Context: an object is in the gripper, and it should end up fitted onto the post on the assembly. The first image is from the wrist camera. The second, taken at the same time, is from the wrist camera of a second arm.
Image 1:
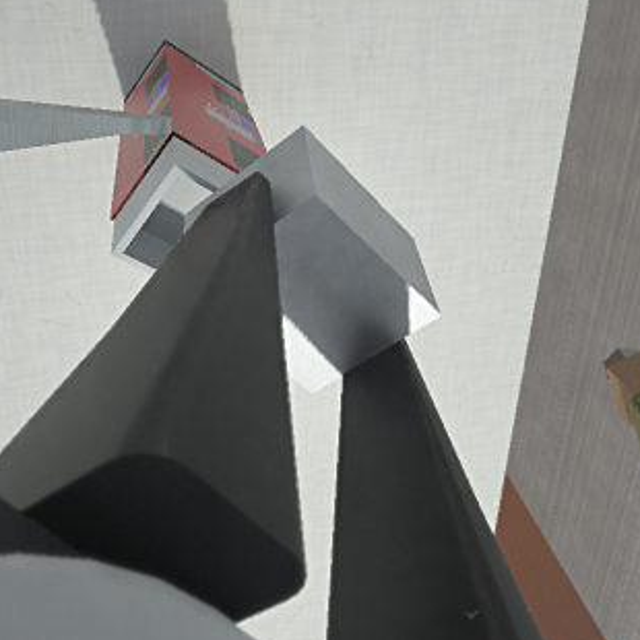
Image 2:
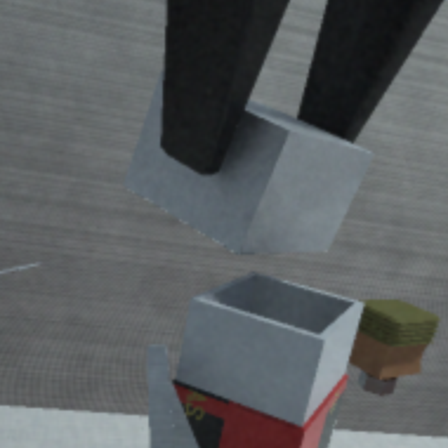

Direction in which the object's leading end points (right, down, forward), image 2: [-0.35, 0.85, 0.39]
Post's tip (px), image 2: [283, 300]

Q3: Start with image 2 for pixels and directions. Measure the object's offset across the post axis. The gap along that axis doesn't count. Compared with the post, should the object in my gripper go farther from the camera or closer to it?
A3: It should go closer to the camera.

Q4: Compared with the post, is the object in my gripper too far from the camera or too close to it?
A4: It's too far from the camera.
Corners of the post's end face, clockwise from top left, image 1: [175, 163], [296, 233], [232, 314], [110, 254]
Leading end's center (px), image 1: [303, 225]
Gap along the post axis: 11.4 mm
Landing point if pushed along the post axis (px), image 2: [221, 268]
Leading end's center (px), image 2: [230, 220]
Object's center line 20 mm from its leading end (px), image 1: [311, 287]
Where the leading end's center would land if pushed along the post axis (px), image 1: [293, 203]
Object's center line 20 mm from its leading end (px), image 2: [265, 136]

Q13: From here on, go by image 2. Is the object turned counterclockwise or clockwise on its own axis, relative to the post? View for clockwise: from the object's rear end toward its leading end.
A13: Clockwise

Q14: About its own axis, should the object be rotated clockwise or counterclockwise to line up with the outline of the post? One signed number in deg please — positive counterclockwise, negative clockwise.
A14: +12

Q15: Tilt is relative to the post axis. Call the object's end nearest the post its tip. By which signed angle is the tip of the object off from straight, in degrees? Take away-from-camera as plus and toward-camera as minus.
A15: +3°

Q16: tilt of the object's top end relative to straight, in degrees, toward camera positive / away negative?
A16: +3°

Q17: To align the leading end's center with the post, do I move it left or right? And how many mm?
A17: Right, 15.1 mm

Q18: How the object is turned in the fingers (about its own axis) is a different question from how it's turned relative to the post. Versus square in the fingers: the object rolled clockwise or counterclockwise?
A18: Counterclockwise

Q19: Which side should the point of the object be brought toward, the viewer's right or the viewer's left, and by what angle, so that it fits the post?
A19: The viewer's right, 11°

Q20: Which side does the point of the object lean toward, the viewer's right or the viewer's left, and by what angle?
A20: The viewer's left, 11°
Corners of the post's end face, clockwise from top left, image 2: [190, 298], [253, 271], [364, 303], [325, 340]
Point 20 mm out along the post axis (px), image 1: [212, 289]
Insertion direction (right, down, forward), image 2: [-0.17, 0.93, 0.33]
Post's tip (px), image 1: [205, 243]
